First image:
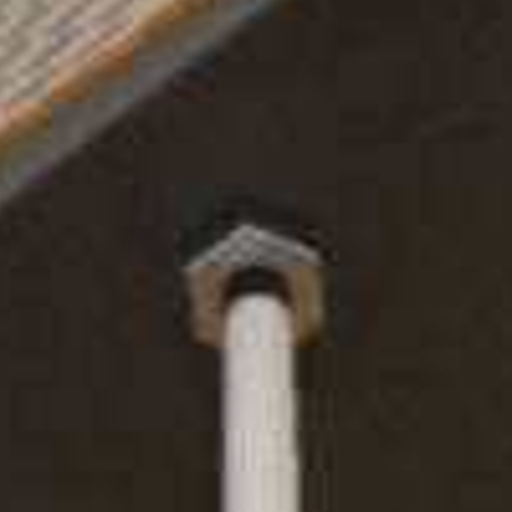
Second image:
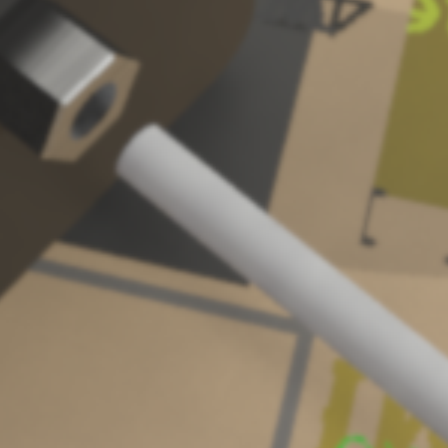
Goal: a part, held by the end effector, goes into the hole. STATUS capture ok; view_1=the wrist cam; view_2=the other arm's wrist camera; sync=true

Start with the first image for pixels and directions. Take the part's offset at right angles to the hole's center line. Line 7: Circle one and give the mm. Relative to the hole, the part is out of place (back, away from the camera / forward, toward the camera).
Back, away from the camera, 0.7 mm
